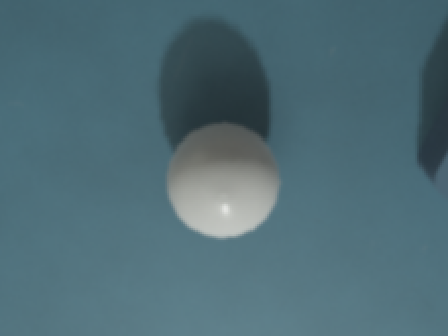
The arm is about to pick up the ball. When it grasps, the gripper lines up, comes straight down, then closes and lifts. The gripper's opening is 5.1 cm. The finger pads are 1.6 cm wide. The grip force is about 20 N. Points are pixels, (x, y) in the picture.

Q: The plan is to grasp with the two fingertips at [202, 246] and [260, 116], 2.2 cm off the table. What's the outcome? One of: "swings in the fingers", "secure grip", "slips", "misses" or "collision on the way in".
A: secure grip
